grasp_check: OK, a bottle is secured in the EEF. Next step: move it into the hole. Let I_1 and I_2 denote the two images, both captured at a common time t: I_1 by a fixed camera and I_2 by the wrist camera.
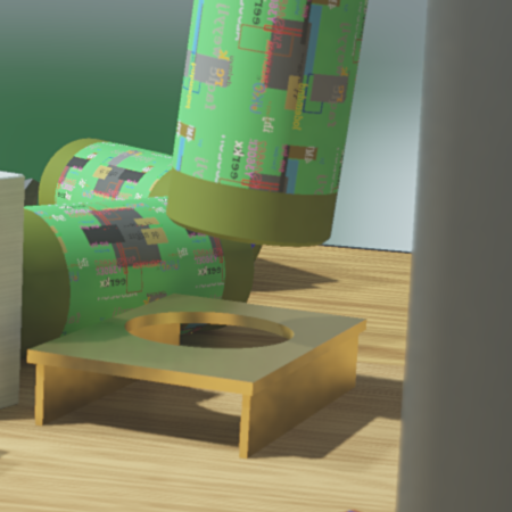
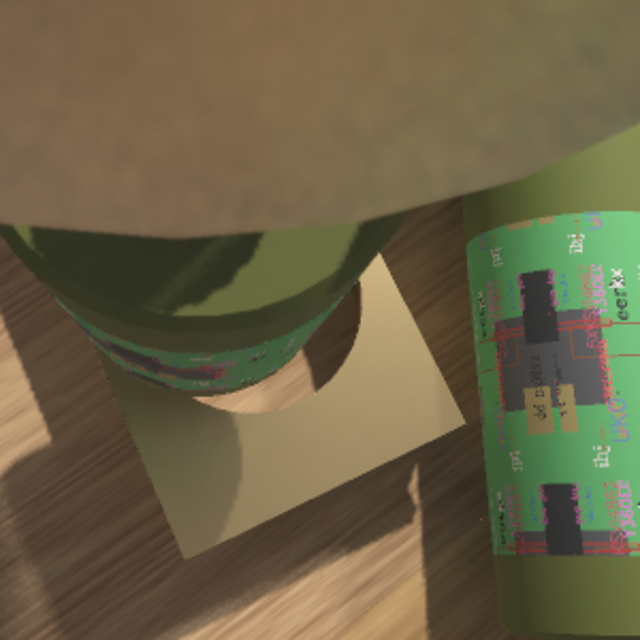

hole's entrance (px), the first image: (209, 329)
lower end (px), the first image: (247, 229)
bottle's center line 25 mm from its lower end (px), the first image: (257, 165)
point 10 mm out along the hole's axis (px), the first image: (210, 304)
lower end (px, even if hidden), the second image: (201, 268)
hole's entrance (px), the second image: (248, 295)
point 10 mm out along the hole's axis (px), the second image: (252, 288)
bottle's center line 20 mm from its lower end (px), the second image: (200, 253)
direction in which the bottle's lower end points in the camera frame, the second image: [0.00, 0.26, 0.97]
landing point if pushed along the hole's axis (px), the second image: (190, 301)
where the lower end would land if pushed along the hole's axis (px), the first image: (242, 337)

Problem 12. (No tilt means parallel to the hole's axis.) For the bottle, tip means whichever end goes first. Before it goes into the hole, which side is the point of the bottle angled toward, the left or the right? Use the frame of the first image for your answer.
It's angled toward the left.

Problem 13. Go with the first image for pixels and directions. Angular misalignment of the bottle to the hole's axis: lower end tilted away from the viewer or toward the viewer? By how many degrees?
away, 1 deg

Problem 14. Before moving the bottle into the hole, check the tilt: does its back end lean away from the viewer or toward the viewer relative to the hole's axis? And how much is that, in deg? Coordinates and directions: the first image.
toward, 1 deg

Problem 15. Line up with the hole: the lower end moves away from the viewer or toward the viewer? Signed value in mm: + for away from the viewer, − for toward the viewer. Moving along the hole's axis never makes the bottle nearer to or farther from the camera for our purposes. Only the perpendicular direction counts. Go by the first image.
+11.1

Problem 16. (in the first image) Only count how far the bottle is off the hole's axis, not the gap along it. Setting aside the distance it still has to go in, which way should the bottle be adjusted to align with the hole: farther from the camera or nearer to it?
Farther

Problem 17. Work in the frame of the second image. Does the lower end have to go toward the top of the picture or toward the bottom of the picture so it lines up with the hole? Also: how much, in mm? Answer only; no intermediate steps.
up, 1.8 mm

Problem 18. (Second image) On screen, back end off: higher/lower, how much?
Lower, 3°

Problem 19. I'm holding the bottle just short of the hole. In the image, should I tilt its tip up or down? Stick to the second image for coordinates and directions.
Down

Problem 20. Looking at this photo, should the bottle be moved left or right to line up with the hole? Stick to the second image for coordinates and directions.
It should be moved right.

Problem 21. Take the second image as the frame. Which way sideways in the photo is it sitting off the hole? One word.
left
